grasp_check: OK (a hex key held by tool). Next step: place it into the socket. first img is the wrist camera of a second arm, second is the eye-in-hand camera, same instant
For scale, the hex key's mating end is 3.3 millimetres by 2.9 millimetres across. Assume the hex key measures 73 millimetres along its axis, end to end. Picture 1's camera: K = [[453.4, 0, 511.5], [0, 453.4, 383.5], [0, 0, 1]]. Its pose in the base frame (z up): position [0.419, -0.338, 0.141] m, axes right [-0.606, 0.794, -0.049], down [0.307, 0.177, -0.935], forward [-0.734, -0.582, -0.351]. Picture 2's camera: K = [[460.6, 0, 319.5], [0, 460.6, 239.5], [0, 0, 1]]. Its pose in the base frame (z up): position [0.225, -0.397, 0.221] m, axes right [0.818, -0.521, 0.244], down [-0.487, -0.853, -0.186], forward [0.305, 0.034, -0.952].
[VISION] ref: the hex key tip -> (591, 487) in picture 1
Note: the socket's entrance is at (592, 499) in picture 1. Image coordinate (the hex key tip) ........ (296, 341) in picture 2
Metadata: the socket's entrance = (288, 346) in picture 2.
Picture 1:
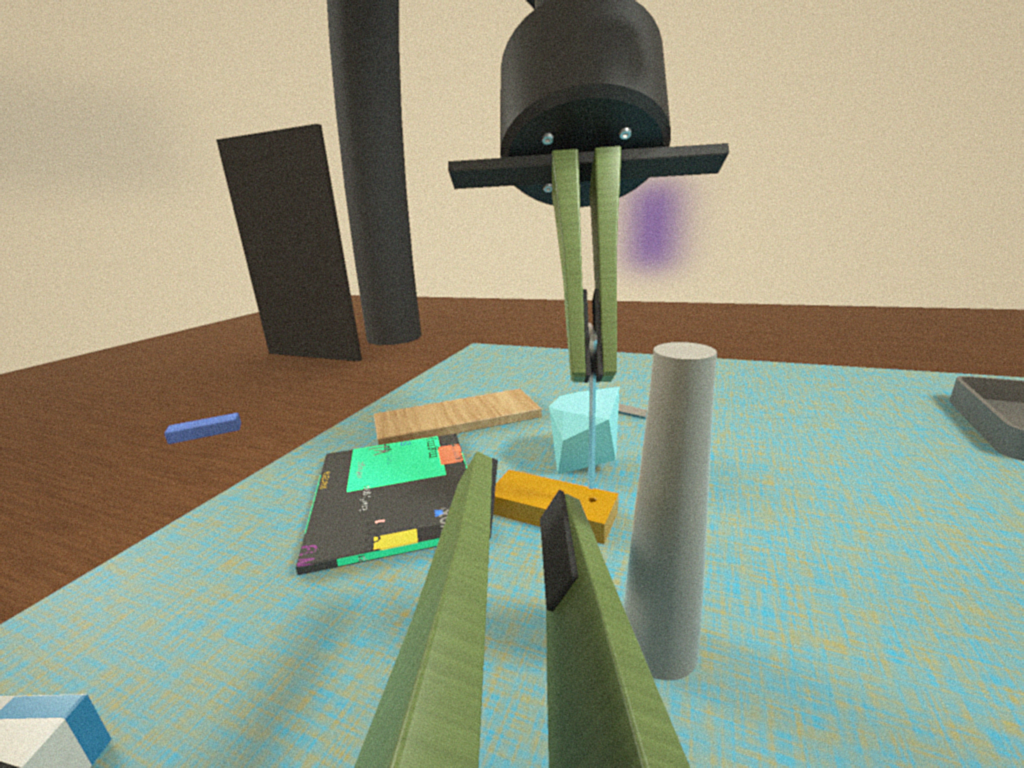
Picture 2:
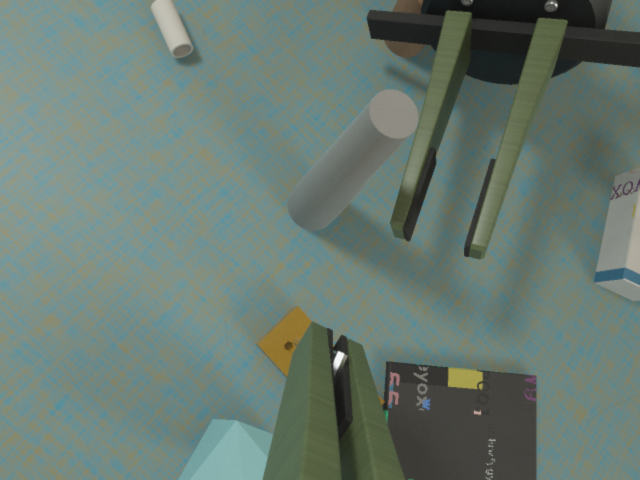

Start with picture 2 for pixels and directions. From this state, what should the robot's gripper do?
Tilt the hex key's rear end 2.4 degrees up in the image, pivoting on its tip. Roll it 22.2 degrees clockwise, as seen from its rear end. Shift the hex key 0.18 cm left and 0.20 cm down in the image. Then push it straight in.
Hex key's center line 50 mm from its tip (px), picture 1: (592, 385)
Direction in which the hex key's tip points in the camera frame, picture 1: [0.04, 0.95, 0.31]
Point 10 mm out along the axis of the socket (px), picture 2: (293, 346)
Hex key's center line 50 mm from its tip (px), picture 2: (322, 352)
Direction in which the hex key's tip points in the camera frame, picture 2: [-0.22, 0.15, 0.96]
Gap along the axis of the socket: 0.83 cm
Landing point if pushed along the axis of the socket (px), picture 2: (292, 341)
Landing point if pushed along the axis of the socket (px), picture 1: (591, 502)
